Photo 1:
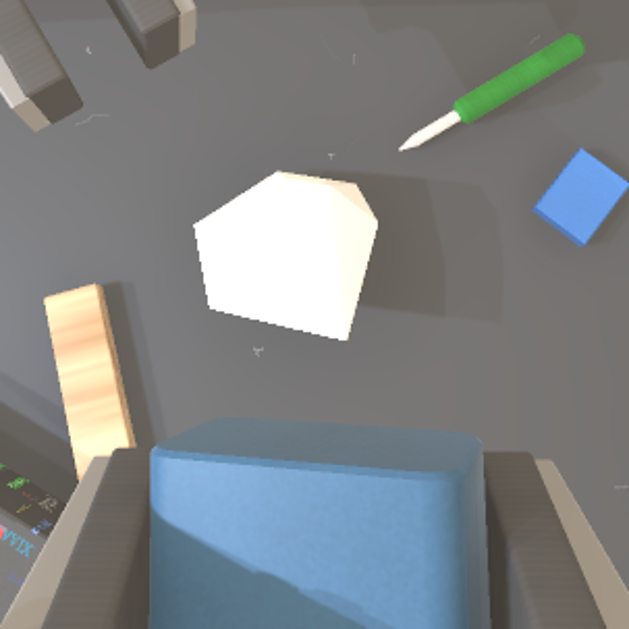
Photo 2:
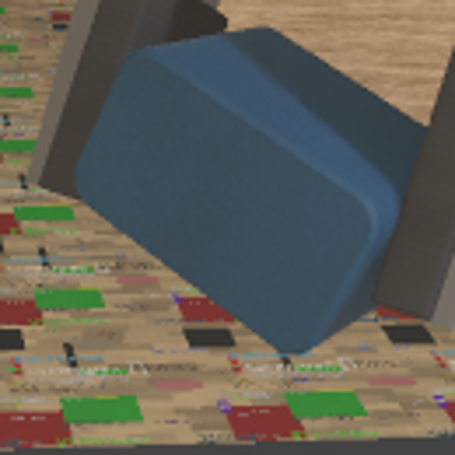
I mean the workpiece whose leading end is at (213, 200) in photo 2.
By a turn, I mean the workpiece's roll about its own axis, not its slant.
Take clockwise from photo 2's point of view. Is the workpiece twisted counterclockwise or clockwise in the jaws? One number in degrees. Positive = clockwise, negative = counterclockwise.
+18
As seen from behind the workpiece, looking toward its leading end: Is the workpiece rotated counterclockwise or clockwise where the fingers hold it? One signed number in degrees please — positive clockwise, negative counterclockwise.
-18
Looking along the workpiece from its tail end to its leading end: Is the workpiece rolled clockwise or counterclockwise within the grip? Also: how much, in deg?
Counterclockwise, 18°
